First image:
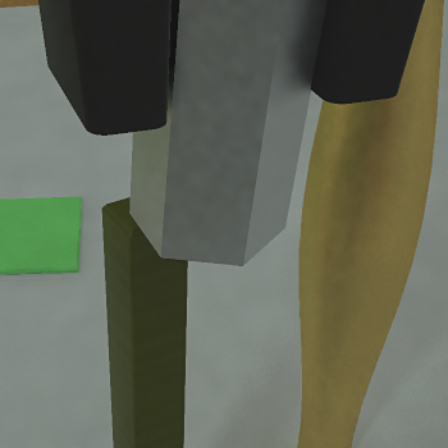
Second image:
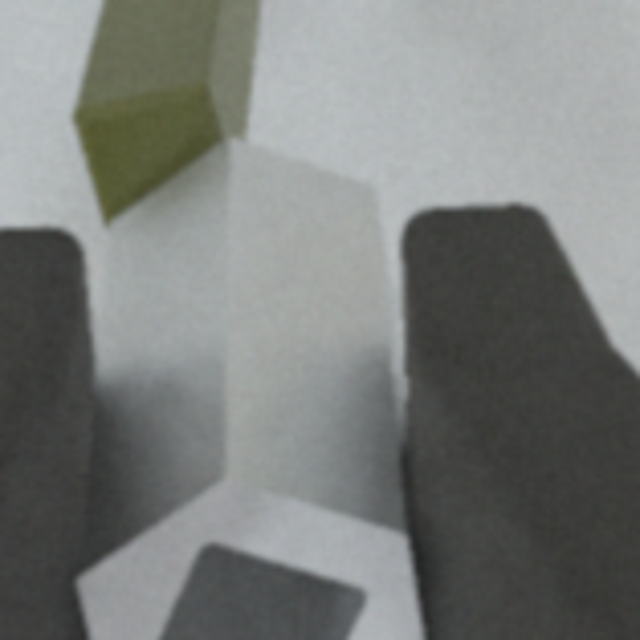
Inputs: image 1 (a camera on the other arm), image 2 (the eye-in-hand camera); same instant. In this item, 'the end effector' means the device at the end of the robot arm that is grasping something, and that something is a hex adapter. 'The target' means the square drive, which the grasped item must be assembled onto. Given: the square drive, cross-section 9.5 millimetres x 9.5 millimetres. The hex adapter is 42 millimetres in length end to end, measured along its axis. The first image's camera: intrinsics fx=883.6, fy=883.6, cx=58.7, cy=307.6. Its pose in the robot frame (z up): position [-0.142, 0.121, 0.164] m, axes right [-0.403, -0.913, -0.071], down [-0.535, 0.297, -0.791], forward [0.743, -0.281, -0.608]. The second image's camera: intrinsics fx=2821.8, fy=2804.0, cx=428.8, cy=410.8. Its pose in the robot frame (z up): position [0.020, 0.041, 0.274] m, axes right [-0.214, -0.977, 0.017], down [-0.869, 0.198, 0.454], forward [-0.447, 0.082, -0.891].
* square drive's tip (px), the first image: (144, 208)
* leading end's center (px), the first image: (206, 222)
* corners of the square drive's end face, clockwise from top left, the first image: (106, 203), (155, 189), (183, 214), (132, 229)
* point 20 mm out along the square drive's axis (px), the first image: (142, 74)
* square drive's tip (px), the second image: (155, 163)
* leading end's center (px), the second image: (255, 270)
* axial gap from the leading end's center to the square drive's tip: 1 mm
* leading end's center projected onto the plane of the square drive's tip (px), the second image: (255, 264)
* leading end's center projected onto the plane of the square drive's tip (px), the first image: (205, 228)
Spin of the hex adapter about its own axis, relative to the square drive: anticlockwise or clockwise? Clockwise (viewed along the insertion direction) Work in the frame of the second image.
clockwise
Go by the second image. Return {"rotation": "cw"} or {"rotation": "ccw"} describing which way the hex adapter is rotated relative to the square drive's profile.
{"rotation": "cw"}
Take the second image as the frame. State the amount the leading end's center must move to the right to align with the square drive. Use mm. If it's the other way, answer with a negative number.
-8
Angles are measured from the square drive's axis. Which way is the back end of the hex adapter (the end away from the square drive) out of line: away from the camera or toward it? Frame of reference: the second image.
Away from the camera
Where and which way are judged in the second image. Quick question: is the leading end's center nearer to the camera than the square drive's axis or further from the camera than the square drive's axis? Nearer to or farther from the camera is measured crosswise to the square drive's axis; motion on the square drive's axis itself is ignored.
further
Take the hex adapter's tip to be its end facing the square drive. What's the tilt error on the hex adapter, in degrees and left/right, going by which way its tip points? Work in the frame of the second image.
2.8° left
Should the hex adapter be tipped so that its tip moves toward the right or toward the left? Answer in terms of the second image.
Its tip should move toward the right.
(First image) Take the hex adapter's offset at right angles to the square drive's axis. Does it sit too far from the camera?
No.
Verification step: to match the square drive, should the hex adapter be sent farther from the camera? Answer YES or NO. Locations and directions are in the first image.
YES
